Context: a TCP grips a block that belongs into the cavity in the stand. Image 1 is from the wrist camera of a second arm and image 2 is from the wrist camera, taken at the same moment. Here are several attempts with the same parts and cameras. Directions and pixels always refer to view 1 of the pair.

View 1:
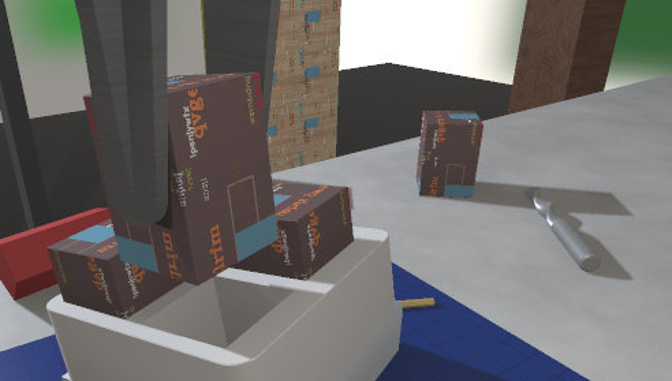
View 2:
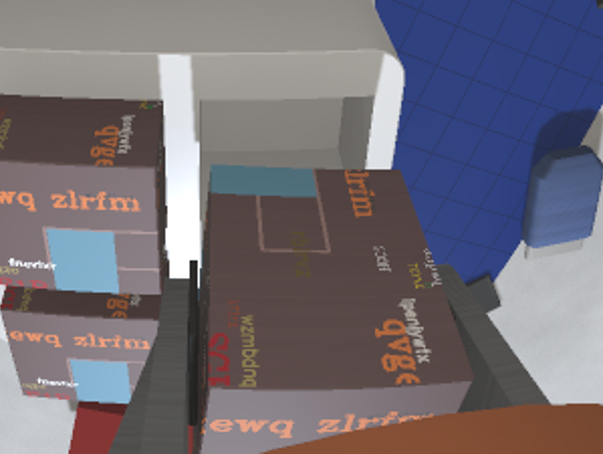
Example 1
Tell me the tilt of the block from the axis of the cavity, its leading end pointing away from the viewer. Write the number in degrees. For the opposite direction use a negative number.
1.2
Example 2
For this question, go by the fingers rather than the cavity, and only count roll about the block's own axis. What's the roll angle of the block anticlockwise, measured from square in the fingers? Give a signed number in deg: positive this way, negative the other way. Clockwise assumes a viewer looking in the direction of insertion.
-4.3

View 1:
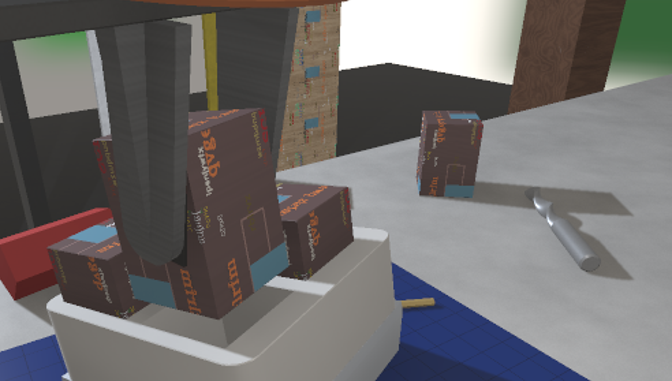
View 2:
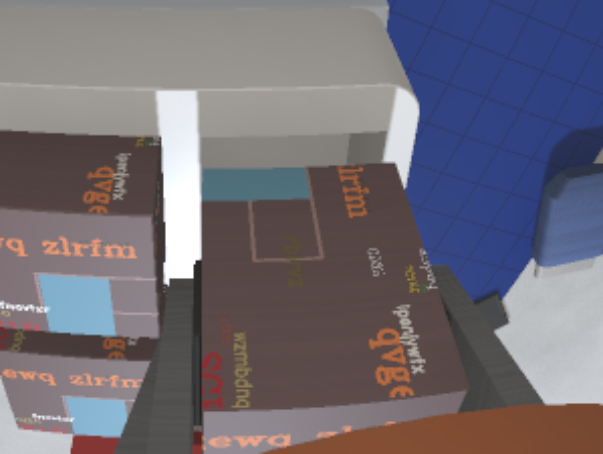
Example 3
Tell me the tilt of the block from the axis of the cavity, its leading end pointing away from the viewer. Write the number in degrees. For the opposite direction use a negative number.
0.0
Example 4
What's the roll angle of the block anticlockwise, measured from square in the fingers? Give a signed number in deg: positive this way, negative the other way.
0.0

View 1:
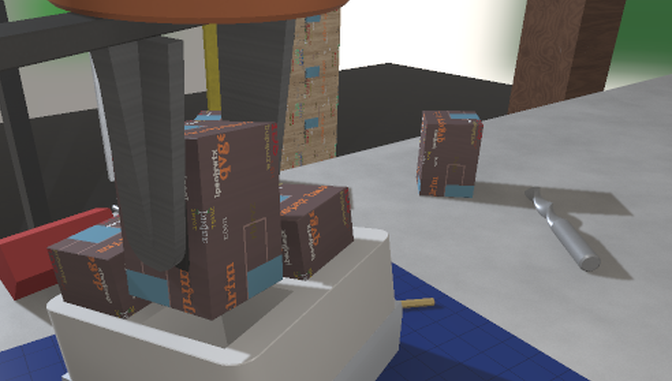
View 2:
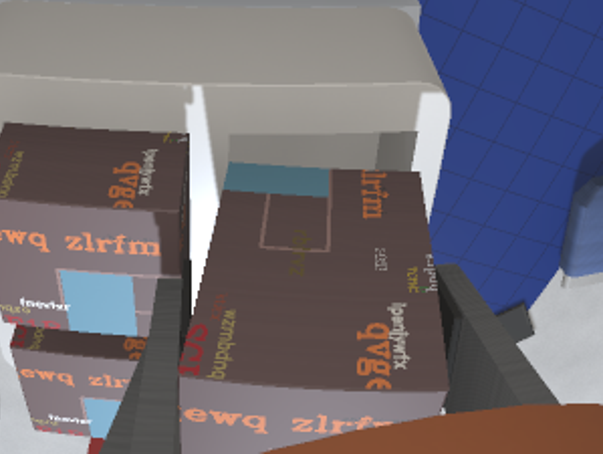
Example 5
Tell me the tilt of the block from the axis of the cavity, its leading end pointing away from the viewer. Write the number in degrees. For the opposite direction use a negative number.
-2.6
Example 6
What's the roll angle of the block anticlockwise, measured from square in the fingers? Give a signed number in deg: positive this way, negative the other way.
-0.3
